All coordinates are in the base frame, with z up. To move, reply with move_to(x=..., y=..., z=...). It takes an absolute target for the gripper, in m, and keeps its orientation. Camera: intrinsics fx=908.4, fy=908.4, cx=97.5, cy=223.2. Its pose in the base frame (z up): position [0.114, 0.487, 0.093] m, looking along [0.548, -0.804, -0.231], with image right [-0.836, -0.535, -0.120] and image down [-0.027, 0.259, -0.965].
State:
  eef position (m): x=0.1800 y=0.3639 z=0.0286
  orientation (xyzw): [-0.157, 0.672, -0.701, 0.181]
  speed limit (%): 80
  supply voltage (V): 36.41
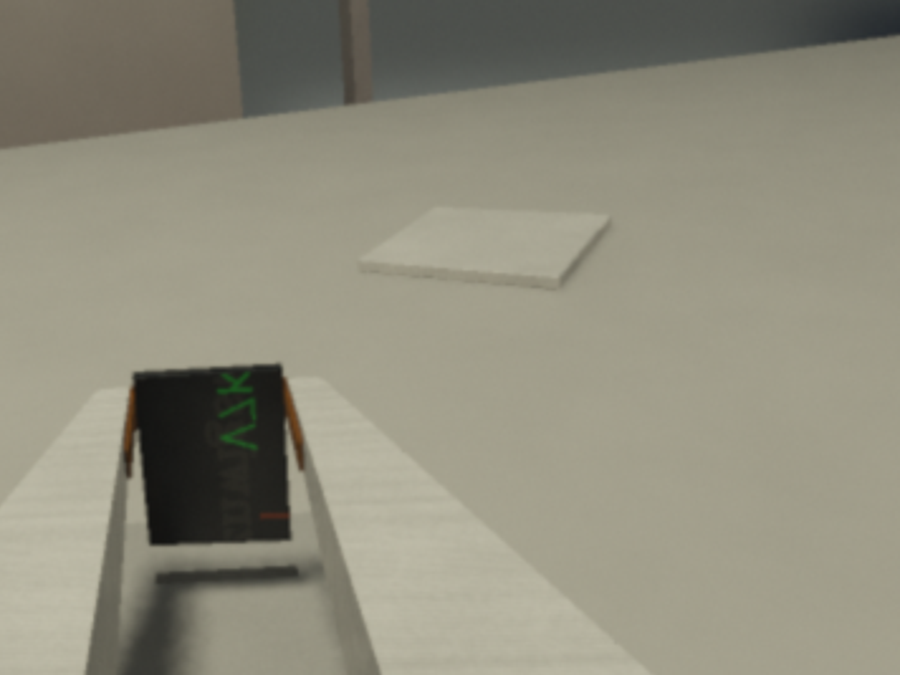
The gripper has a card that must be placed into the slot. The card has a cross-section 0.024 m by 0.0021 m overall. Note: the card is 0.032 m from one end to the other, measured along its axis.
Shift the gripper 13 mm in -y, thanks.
move_to(x=0.1800, y=0.3509, z=0.0286)
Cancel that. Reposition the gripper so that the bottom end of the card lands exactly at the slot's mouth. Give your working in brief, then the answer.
Now at x=0.1800 y=0.3639 z=0.0286
Move by x=0.0016 y=-0.0041 z=-0.0097
x: 0.1800 + 0.0016 = 0.1816
y: 0.3639 - 0.0041 = 0.3598
z: 0.0286 - 0.0097 = 0.0189
Answer: move_to(x=0.1816, y=0.3598, z=0.0189)
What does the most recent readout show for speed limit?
80%
